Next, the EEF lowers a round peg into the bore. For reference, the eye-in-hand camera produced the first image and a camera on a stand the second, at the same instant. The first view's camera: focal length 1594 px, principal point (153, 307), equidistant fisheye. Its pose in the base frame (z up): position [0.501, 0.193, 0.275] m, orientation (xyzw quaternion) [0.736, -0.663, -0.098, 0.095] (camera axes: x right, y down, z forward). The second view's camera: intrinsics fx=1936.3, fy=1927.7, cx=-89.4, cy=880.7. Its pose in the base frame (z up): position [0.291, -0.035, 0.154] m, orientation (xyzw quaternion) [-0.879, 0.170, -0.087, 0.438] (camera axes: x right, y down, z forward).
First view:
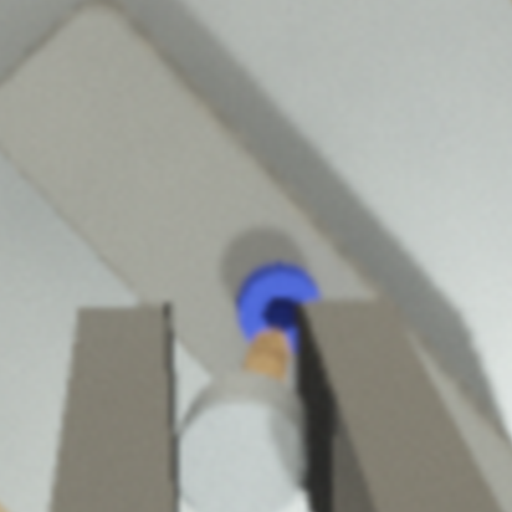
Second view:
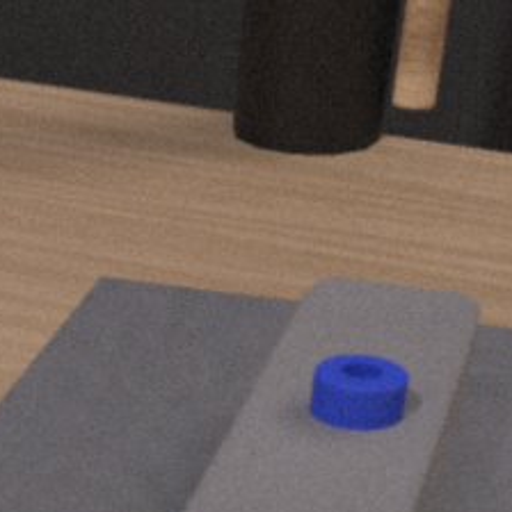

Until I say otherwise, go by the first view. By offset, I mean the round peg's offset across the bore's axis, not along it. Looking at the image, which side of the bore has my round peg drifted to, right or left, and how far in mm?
Left, 2.3 mm

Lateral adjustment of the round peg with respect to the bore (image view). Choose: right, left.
Right

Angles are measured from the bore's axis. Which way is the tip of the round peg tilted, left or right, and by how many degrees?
Right, 5 degrees

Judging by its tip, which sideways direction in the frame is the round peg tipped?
Right

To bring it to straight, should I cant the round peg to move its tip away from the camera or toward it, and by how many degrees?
Tip toward the camera, 6°

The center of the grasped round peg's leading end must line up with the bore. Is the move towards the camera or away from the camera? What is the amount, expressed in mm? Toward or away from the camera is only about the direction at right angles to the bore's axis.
away, 5.4 mm

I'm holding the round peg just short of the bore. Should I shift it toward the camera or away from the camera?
I should shift it away from the camera.
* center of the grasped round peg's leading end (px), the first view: (270, 348)
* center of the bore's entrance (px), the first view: (281, 314)
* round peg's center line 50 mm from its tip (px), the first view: (239, 459)
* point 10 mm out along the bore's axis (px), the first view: (285, 333)
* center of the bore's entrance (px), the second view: (362, 371)
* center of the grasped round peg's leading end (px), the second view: (413, 106)
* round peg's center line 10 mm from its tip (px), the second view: (425, 20)
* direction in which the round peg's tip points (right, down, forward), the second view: [-0.03, 0.87, 0.49]
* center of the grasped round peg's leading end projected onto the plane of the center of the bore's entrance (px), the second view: (374, 356)
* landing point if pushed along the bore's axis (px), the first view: (258, 281)

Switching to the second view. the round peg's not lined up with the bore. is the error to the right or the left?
to the right
